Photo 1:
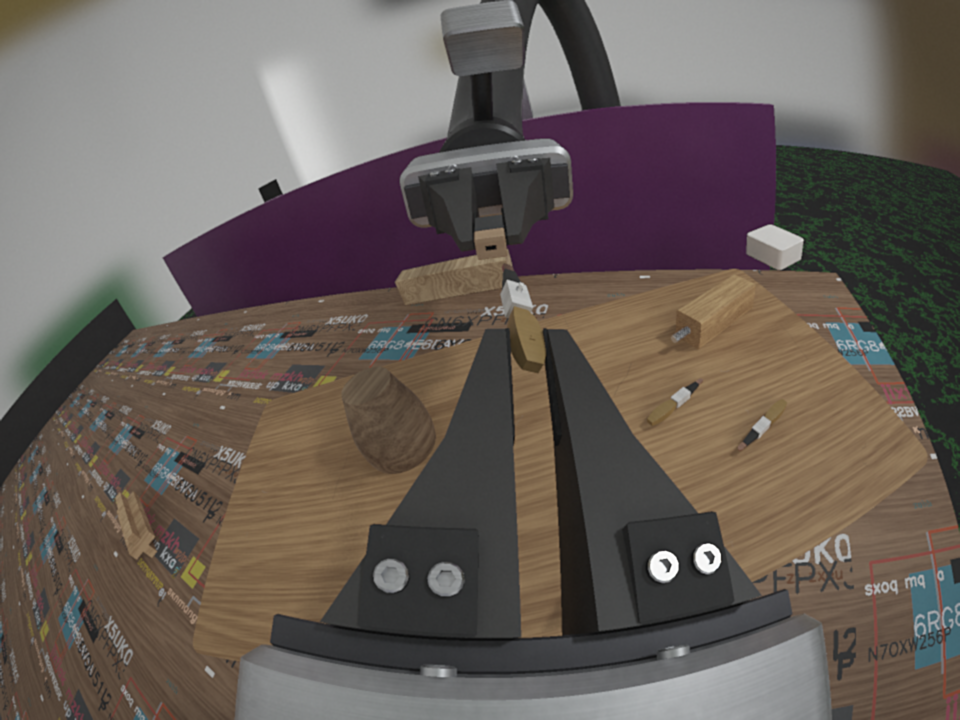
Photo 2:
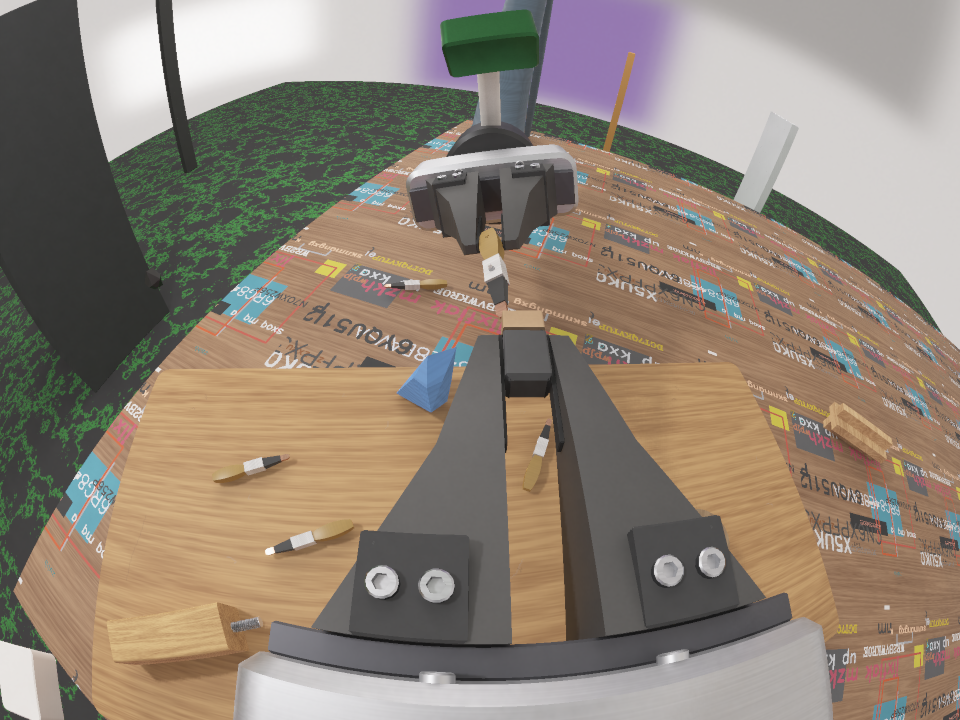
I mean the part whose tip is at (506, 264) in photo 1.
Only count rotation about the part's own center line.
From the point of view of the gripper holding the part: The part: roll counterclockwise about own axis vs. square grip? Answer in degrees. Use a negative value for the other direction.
-20
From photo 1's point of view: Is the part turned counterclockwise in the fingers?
no
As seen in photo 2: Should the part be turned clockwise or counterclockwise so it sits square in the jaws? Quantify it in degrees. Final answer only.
clockwise, 20 degrees
